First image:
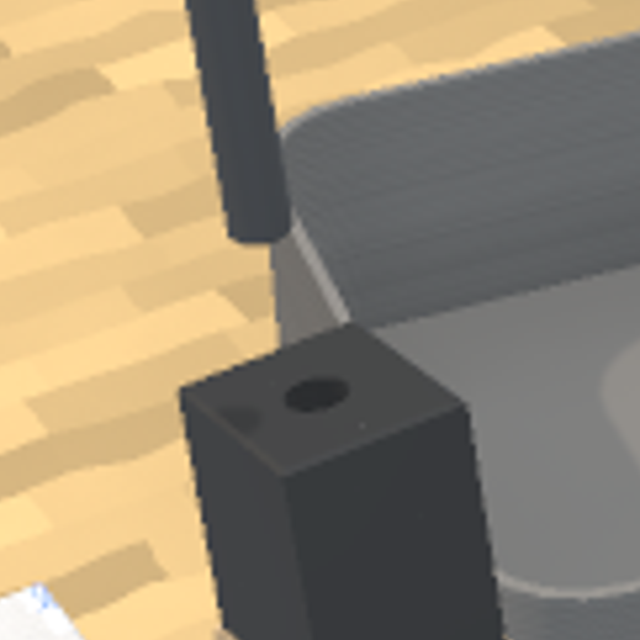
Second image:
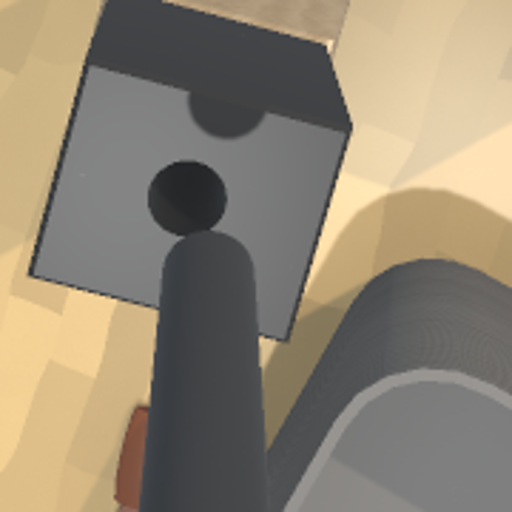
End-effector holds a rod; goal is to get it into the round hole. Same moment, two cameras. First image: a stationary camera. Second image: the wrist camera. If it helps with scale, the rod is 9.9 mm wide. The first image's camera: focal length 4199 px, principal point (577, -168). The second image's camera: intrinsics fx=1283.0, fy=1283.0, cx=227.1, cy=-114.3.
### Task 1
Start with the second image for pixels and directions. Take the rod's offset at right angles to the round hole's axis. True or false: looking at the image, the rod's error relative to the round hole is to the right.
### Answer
True
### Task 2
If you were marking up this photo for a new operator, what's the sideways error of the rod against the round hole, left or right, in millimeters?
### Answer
Right, 2.8 mm
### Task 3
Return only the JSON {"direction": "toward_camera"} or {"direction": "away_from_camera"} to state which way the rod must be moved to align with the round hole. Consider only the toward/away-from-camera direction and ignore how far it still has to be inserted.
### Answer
{"direction": "away_from_camera"}
